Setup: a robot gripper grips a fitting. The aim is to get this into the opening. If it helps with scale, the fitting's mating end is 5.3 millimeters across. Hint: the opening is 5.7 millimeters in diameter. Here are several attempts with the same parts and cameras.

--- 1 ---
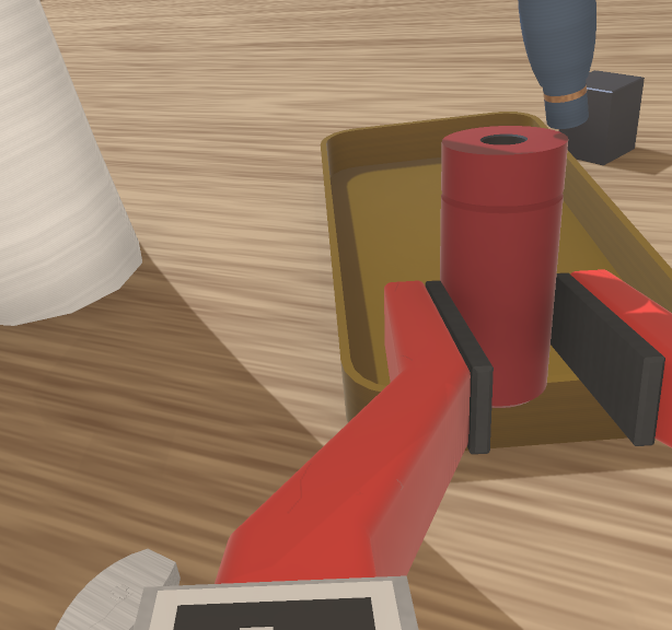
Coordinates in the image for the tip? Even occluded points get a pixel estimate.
(567,120)
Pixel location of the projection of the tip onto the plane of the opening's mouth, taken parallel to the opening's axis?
(566,134)

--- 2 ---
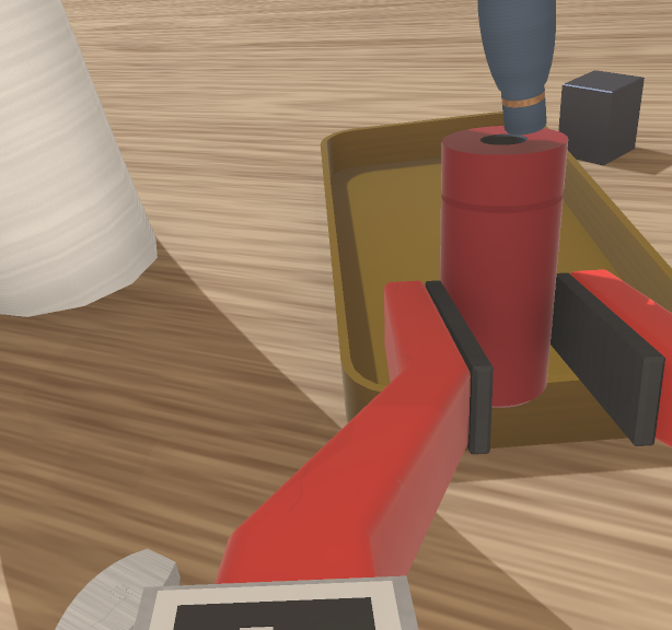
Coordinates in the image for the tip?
(525,127)
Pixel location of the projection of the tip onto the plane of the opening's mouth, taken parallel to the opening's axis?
(524,143)

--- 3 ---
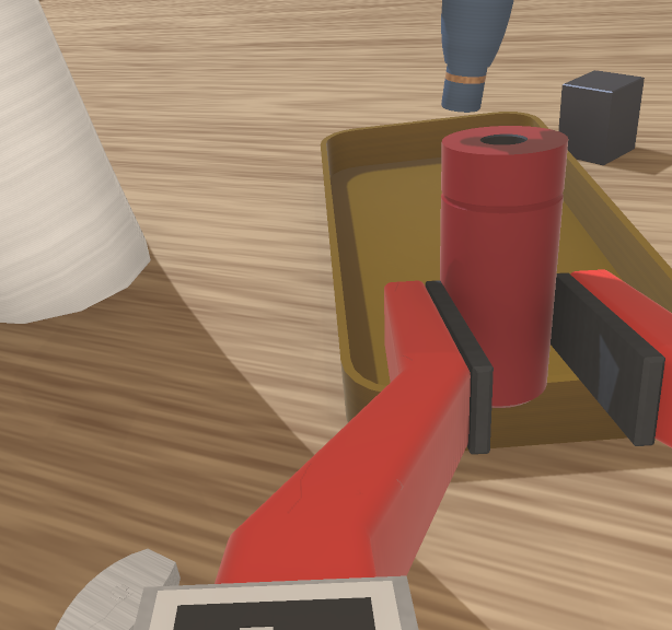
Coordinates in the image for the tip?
(460,107)
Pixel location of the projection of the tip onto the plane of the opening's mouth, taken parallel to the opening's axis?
(459,138)
